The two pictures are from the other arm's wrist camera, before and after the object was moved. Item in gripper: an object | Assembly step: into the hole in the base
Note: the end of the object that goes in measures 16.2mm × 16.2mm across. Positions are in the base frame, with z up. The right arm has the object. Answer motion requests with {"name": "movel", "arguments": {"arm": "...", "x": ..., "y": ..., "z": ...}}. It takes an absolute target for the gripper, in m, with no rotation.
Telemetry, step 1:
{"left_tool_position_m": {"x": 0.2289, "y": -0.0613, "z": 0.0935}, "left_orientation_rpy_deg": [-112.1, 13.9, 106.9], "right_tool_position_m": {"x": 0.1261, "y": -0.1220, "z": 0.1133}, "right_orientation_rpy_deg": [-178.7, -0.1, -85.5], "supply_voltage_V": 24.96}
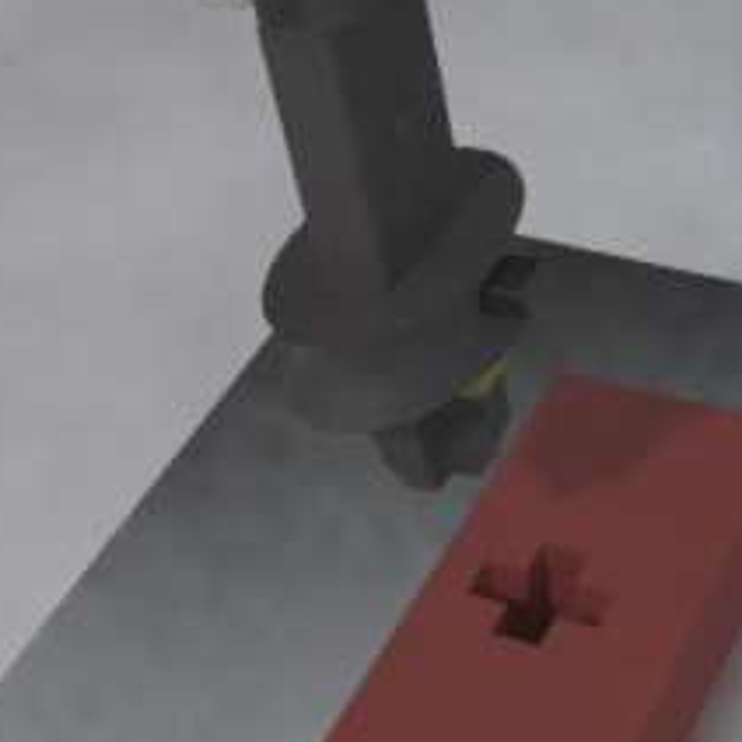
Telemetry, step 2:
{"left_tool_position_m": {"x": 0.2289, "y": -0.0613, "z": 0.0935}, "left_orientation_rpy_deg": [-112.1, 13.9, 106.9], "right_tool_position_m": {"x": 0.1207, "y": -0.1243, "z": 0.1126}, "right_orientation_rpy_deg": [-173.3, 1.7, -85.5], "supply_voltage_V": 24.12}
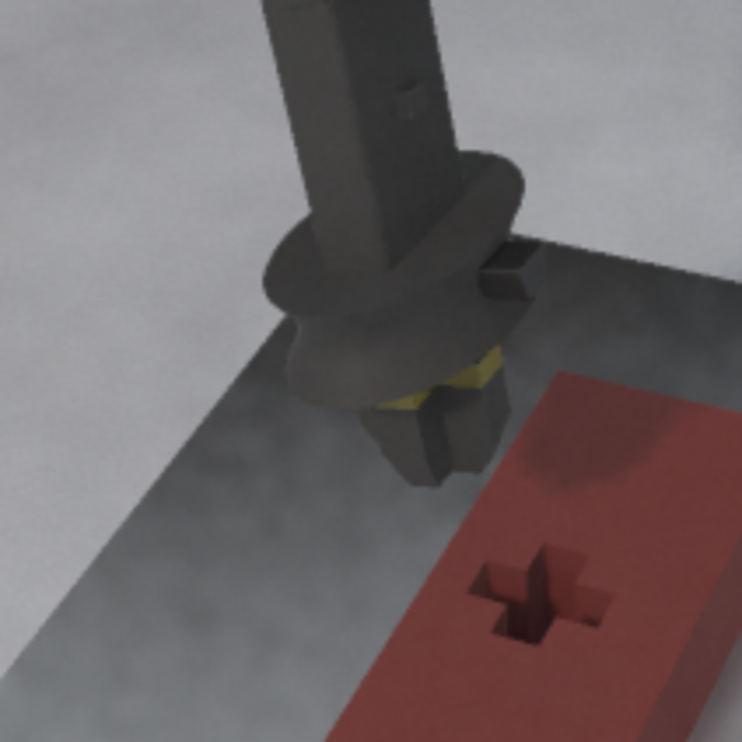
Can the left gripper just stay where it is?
{"name": "movel", "arguments": {"arm": "left", "x": 0.2289, "y": -0.0613, "z": 0.0935}}
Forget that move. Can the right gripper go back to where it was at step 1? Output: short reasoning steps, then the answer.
Now at {"x": 0.1207, "y": -0.1243, "z": 0.1126}
Move by {"x": 0.0054, "y": 0.0023, "z": 0.0007}
x: 0.1207 + 0.0054 = 0.1261
y: -0.1243 + 0.0023 = -0.1220
z: 0.1126 + 0.0007 = 0.1133
Answer: {"name": "movel", "arguments": {"arm": "right", "x": 0.1261, "y": -0.1220, "z": 0.1133}}
